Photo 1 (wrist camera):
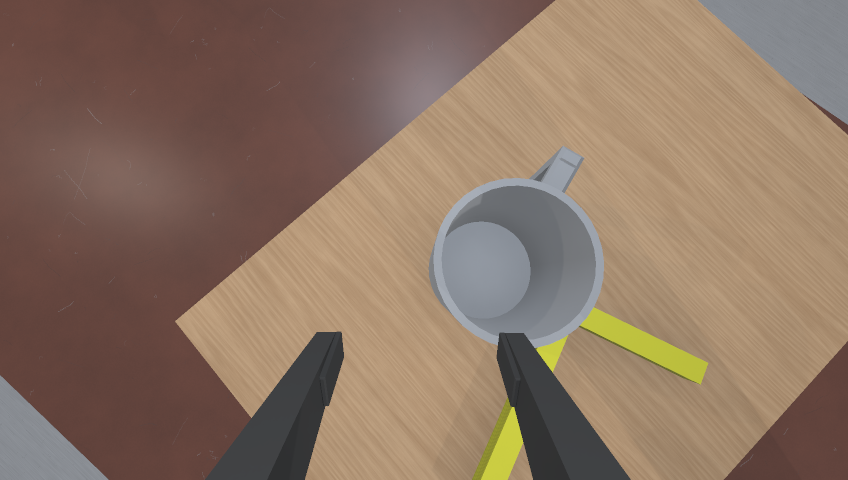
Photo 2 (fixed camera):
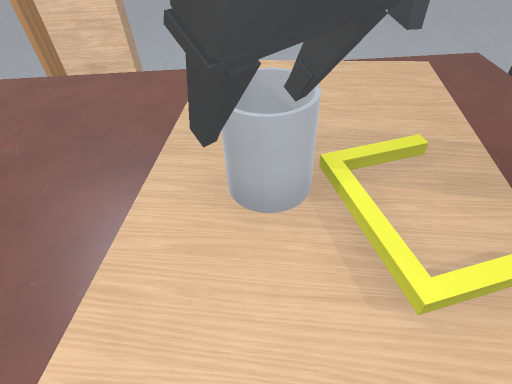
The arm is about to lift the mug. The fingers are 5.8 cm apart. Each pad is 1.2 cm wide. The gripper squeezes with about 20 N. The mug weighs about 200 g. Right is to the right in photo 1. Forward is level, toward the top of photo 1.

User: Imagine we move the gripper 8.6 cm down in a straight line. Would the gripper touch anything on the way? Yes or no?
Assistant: Yes
